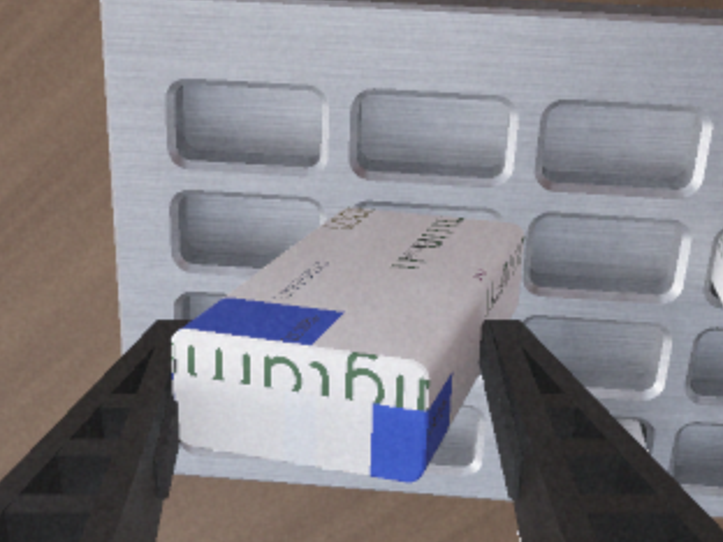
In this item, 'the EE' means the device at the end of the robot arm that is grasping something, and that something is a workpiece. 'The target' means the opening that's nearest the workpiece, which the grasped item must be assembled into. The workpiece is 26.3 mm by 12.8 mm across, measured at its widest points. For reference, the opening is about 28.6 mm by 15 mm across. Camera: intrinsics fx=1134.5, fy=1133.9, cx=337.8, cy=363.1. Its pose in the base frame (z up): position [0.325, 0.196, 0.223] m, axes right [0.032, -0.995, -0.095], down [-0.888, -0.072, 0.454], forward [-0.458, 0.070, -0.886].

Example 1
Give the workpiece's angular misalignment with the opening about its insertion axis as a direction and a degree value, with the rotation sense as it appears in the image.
anticlockwise 2 deg
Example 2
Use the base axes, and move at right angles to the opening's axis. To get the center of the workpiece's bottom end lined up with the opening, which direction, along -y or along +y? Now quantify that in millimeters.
+y, 1 mm
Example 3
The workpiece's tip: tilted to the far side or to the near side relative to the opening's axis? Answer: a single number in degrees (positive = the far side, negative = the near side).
5
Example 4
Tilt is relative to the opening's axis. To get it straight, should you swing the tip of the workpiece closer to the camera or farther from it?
closer
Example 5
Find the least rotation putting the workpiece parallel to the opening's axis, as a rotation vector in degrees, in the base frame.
[13, -5, 0]
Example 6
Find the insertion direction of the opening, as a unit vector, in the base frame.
[0.00, 0.00, -1.00]
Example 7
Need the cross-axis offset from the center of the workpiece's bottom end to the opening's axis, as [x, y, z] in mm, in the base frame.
[-1.1, 0.7, 0.0]
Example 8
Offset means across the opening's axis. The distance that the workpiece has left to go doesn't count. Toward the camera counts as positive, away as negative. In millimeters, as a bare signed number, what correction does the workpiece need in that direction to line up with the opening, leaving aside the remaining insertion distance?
-1
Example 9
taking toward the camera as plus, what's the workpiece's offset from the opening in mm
+1 mm
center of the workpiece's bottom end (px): (427, 259)
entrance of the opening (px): (432, 139)
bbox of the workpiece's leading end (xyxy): [337, 205, 525, 313]
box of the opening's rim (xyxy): [355, 95, 512, 181]
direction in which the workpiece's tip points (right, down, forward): [0.31, -0.35, 0.88]
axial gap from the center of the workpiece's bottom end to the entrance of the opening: 64 mm
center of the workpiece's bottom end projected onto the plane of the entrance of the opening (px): (436, 133)
